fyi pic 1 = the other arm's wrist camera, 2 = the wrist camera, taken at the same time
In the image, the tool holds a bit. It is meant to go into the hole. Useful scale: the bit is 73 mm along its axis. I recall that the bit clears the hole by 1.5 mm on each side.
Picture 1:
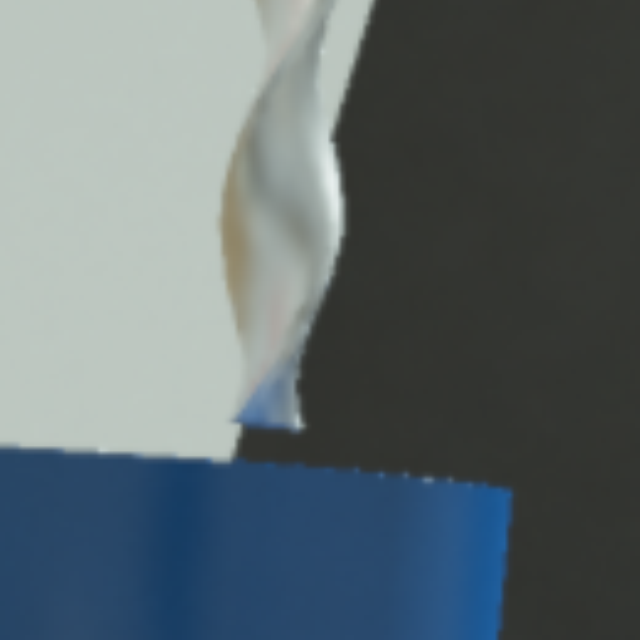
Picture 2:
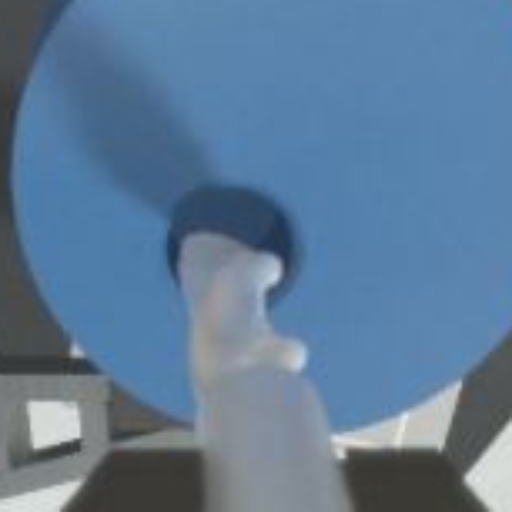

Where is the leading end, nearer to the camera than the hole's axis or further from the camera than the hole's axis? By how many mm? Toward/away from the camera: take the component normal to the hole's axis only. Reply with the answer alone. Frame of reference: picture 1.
0 mm

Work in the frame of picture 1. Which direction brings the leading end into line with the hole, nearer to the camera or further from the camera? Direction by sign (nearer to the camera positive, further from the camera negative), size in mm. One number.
0

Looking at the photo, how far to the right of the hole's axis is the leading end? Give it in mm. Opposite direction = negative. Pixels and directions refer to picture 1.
0
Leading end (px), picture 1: [265, 424]
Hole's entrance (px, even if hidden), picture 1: [263, 473]
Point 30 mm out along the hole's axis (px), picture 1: [293, 76]
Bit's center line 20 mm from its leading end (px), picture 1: [285, 159]
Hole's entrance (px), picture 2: [230, 251]
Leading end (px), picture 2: [228, 261]
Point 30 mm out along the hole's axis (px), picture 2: [253, 356]
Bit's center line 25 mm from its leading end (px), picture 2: [246, 349]
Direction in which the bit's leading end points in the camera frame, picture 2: [-0.10, -0.35, 0.93]
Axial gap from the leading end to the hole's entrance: 4 mm
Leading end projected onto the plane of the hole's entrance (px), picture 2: [226, 250]
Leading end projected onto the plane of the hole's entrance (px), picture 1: [262, 473]
